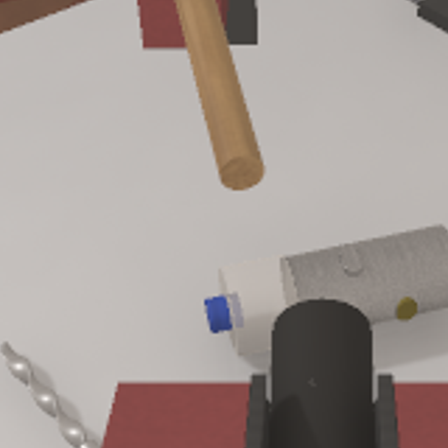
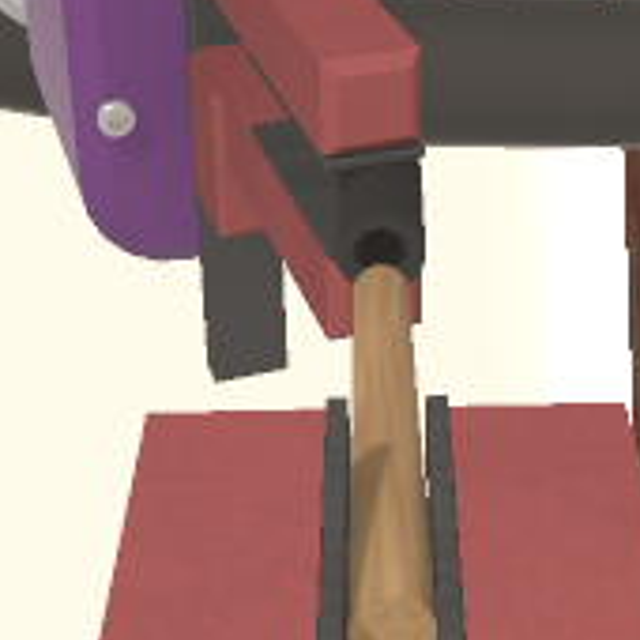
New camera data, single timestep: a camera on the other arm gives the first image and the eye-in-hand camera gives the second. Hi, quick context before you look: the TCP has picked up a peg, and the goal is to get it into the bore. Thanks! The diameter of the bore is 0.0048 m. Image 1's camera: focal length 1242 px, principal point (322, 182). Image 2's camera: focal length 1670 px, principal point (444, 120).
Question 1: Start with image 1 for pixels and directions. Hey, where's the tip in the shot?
(242, 173)
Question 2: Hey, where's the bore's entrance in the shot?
(322, 331)
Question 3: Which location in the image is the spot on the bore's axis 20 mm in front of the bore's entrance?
(322, 172)
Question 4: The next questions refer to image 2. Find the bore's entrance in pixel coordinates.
(380, 253)
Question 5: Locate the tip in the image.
(381, 291)
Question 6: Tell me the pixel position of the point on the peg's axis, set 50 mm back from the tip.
(390, 583)
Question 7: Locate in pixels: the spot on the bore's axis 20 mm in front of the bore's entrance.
(382, 372)
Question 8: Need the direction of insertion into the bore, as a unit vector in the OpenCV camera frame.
[-0.04, -0.42, 0.91]
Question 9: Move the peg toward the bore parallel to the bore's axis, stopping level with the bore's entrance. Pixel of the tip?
(380, 180)
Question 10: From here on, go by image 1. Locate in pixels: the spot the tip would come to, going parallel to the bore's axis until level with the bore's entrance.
(231, 331)
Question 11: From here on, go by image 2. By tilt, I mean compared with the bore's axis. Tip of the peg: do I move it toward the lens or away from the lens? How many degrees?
Toward the lens, 13°
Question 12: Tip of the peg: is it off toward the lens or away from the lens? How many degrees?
Away from the lens, 13°
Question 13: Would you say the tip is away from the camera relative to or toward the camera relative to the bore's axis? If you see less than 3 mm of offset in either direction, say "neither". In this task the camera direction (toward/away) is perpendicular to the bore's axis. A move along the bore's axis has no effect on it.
Toward
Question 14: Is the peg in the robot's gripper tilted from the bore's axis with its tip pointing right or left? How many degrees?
0°
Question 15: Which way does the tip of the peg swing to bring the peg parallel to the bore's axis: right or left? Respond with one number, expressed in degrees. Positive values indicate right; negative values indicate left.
0
